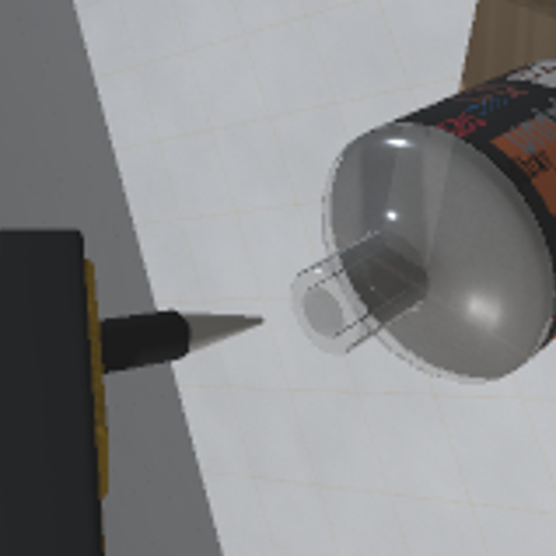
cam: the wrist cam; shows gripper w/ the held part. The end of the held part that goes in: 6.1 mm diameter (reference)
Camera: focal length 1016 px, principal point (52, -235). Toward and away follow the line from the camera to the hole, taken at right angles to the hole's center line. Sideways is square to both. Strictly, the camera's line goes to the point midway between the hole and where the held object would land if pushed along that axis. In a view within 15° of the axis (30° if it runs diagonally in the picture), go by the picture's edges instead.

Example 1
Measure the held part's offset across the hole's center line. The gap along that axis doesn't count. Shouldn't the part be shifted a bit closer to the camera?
Yes

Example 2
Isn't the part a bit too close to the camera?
No

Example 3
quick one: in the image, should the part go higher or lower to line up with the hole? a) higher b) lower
b

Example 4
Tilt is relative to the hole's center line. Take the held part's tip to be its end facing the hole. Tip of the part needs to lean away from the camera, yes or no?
No

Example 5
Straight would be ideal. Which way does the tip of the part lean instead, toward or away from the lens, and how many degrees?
Away from the lens, 10°

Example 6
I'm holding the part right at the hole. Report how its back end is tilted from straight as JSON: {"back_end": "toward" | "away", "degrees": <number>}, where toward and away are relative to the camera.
{"back_end": "toward", "degrees": 10}

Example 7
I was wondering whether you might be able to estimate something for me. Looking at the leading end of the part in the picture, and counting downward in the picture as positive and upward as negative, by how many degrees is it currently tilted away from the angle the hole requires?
+10°

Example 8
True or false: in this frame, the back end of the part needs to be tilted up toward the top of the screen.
False

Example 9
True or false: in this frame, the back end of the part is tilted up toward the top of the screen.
True
